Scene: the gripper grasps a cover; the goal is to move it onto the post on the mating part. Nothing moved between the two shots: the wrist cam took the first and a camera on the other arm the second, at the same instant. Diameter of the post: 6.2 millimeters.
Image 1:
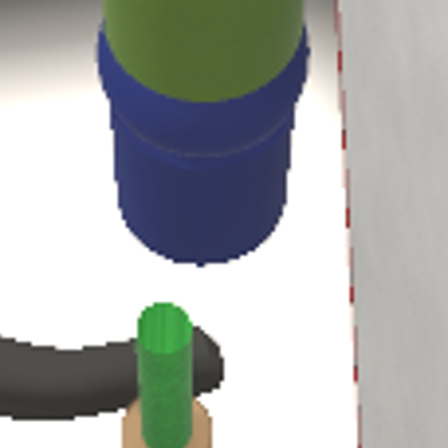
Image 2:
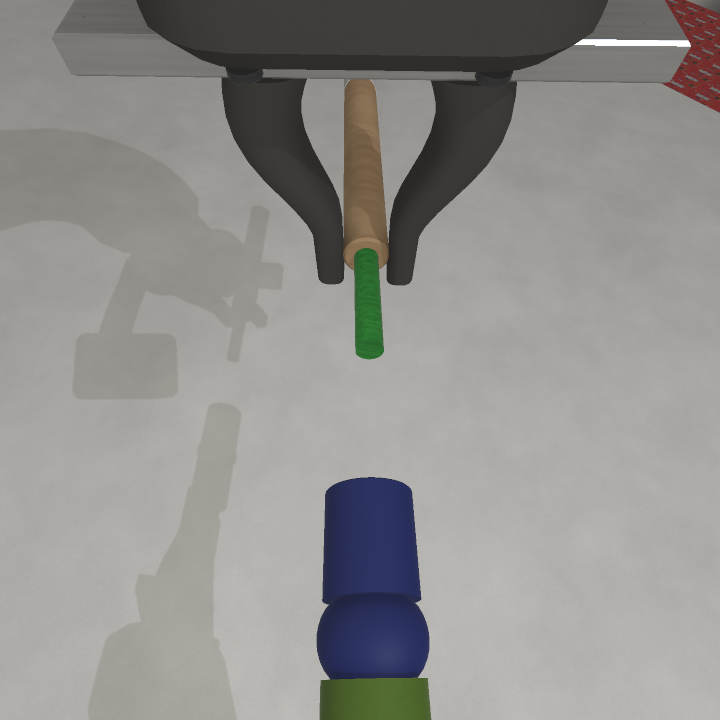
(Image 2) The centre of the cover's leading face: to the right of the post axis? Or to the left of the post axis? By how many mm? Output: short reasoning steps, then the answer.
Leading end at (368, 492), post at (369, 350)
Gap along the axis ≈ 29.7 mm
Pushed straight on, it lands at (364, 361)
Its miss has a component of 5.1 px left
Scale that way ≈ 4.59 px/mm
Offset = 5.1 / 4.59 = 1.1 mm
=> left, 1.1 mm
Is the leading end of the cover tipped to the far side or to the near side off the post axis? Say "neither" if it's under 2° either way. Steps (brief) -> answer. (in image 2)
If it were straight, the cover would be seen about 70° from end-on
It's seen about 70° from end-on
Its tail end leans 70 - 70 = 0°
=> neither
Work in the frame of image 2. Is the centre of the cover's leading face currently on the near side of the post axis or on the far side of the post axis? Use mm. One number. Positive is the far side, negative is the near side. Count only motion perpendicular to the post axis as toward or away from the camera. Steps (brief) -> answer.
Image 2: leading end at (368, 492), post at (369, 350)
Image 1: leading end at (201, 191), post at (163, 327)
Let g be the gap along the axis, d the offset away from image 2's camera, and s the offset to the right in image 2
s ≈ -1.1 mm
In image 2 it looks 25.9 mm out along the axis: 0.8 g + 0.6 d = 25.9
In image 1 it looks 3.9 mm across the axis (right is positive): 0.97 d - 0.25 s = 3.9
Solving: g = 29.6 mm, d = 3.7 mm
=> 3.7
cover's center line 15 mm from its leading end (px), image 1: (202, 104)
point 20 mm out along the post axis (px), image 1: (161, 240)
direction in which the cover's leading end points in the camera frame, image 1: [0.00, 0.49, 0.87]
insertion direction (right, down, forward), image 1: [0.00, 0.49, 0.87]
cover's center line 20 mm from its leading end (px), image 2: (372, 617)
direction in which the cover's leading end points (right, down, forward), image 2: [-0.02, -0.81, 0.59]
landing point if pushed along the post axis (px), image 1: (200, 327)
